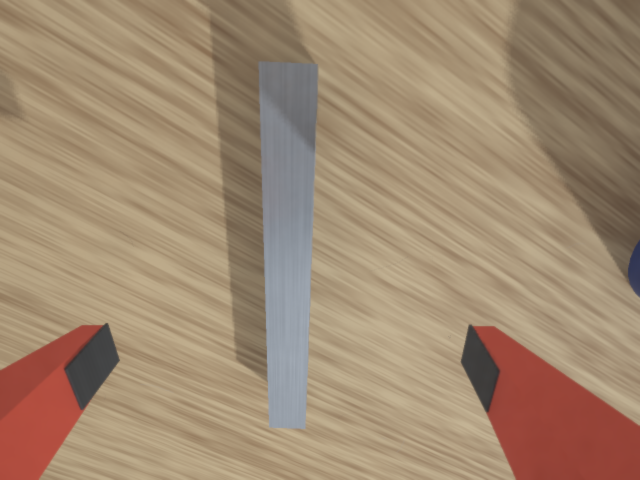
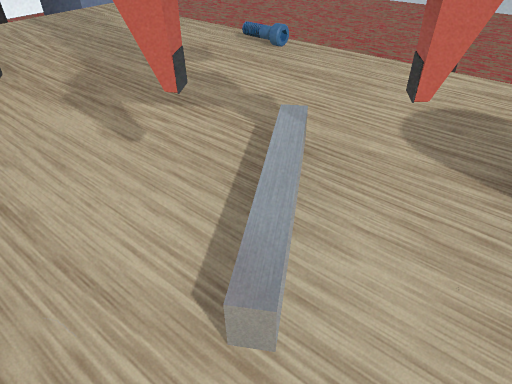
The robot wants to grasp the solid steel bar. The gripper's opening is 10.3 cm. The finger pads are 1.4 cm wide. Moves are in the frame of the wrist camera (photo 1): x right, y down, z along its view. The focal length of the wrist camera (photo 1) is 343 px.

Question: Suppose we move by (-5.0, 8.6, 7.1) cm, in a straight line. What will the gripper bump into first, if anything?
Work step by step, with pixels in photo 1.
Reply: Path of the gripper's tip: (288, 342) to (202, 472)
Height above the table: 6.5 cm to 3.6 cm
Nothing is in the way.
Answer: Nothing

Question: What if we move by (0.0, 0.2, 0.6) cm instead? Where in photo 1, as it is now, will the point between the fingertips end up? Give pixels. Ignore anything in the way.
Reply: (290, 343)

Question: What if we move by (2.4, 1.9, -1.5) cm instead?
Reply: (378, 437)

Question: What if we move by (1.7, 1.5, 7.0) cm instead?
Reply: (335, 331)

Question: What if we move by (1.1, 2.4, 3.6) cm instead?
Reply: (323, 375)

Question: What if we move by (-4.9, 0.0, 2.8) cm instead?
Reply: (164, 320)

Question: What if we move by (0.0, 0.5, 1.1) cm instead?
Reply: (291, 348)

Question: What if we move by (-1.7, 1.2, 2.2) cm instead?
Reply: (247, 357)
